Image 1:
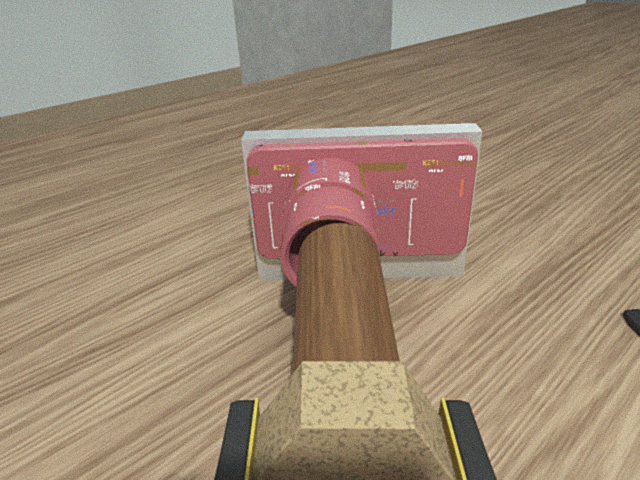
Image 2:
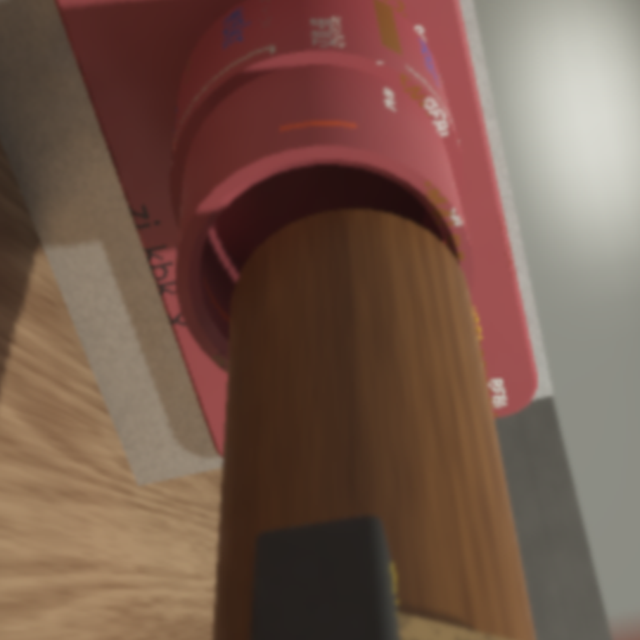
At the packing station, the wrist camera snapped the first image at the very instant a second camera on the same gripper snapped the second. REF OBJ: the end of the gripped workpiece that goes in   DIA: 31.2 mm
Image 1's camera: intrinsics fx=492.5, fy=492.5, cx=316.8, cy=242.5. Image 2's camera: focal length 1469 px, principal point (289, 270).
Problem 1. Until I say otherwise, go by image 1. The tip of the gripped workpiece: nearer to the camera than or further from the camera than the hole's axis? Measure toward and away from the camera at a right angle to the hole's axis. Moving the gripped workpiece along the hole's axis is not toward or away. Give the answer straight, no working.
Nearer
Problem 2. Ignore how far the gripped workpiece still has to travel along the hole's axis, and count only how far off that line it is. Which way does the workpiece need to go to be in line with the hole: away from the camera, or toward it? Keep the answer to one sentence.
It needs to go away from the camera.
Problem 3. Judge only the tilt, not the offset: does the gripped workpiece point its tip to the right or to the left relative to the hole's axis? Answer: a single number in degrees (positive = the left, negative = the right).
1
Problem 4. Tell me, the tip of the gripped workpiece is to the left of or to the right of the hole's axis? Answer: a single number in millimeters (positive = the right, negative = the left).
3.5
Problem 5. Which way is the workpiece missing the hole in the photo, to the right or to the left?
It's missing it to the right.
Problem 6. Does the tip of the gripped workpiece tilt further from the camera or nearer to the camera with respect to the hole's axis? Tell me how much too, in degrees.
1° nearer
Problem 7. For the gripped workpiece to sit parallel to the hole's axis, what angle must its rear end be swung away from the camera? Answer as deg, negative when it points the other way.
-1
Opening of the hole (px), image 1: (329, 258)
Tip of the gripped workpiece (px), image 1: (338, 257)
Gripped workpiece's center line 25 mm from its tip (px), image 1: (341, 298)
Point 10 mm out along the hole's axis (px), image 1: (329, 273)
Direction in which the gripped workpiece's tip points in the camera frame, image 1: [0.00, -0.53, 0.85]
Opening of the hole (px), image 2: (324, 280)
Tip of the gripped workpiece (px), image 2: (350, 312)
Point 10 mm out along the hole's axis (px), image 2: (327, 321)
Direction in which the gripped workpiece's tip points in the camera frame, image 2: [0.00, -0.53, 0.85]
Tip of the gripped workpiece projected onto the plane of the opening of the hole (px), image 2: (349, 299)
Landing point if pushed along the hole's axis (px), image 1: (338, 253)
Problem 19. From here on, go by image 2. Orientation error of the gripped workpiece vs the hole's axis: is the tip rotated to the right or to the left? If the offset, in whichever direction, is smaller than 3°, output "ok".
ok
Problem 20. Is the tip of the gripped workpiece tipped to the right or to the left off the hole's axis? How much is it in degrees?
1° right
